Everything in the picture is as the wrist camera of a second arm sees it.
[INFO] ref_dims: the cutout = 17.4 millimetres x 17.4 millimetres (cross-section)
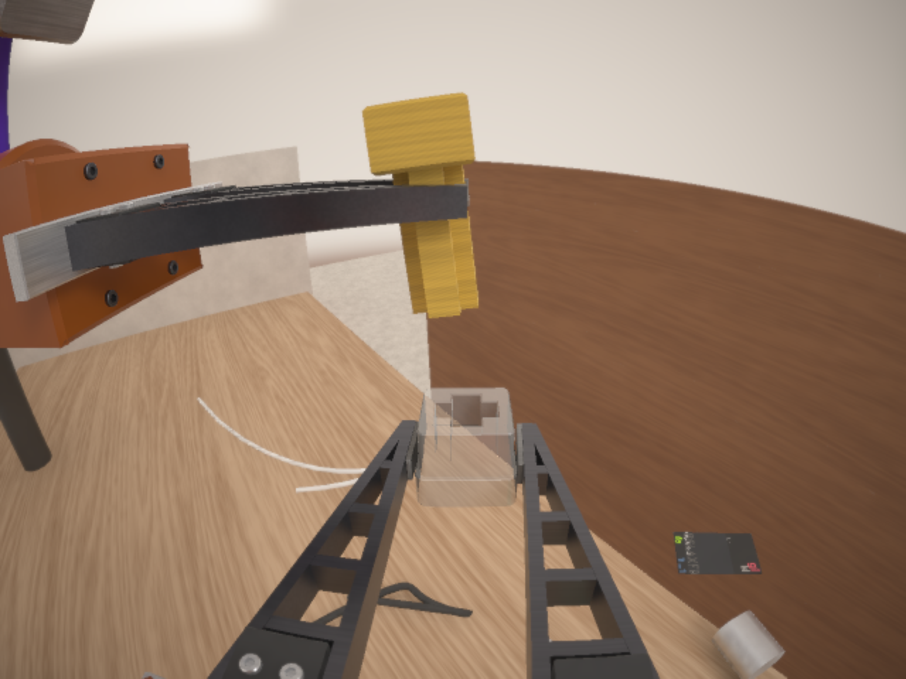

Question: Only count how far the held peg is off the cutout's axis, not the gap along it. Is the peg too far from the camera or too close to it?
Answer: Too far from the camera, by 7 mm.
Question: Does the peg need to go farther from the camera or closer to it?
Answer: Closer to the camera, by 7 mm.
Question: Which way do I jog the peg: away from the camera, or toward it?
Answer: toward
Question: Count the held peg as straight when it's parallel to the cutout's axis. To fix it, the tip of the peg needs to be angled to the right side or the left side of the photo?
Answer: It needs to be angled to the left side.
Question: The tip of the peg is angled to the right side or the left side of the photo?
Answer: It is angled to the right side.
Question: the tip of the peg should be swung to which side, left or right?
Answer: left
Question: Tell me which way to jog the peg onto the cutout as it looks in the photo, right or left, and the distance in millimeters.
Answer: Right, 5 millimeters
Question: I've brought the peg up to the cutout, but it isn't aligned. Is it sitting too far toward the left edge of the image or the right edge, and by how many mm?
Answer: The left edge, 5 mm
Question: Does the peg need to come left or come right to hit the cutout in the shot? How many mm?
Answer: Right, 5 mm
